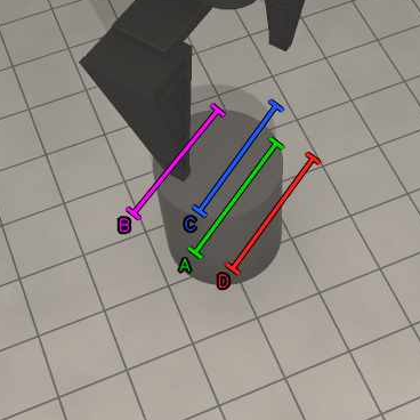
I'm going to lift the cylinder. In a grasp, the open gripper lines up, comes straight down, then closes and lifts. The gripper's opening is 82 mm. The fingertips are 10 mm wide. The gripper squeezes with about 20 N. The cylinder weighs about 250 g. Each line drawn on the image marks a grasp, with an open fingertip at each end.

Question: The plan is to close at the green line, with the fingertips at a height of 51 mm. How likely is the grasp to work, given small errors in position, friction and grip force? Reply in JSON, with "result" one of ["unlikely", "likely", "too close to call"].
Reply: {"result": "likely"}
